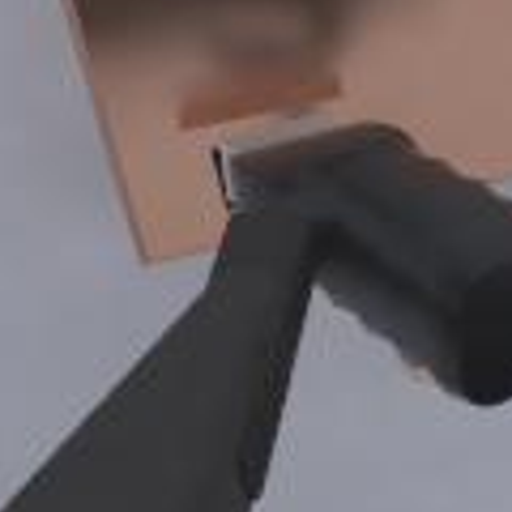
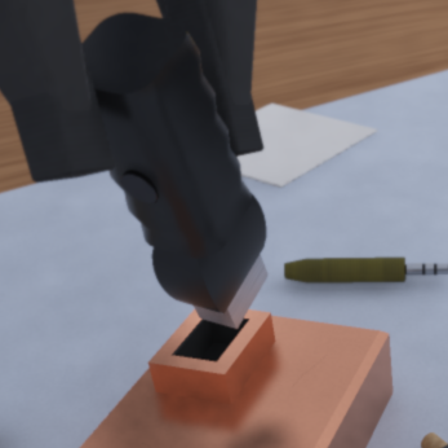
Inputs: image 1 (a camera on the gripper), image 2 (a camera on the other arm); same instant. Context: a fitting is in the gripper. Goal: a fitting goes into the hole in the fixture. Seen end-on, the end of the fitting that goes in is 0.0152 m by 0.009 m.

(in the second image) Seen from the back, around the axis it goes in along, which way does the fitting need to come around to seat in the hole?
Counterclockwise
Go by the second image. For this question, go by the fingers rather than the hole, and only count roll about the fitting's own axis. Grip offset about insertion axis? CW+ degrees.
-4°
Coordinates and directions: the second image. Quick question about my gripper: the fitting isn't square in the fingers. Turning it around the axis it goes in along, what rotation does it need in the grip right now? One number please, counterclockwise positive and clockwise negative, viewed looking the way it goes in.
-4°
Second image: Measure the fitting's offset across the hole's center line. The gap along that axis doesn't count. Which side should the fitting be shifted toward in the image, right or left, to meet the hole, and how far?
Left, 6.7 mm
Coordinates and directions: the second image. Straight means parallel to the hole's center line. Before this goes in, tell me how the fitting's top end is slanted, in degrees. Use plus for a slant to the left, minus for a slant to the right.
+9°
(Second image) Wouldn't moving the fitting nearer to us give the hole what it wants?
No
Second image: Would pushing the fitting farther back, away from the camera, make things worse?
No
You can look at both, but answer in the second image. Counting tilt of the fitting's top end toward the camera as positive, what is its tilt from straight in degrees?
19°
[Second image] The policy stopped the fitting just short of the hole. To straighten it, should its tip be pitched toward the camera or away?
Its tip should be pitched toward the camera.
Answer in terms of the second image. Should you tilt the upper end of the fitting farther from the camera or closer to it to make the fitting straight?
farther
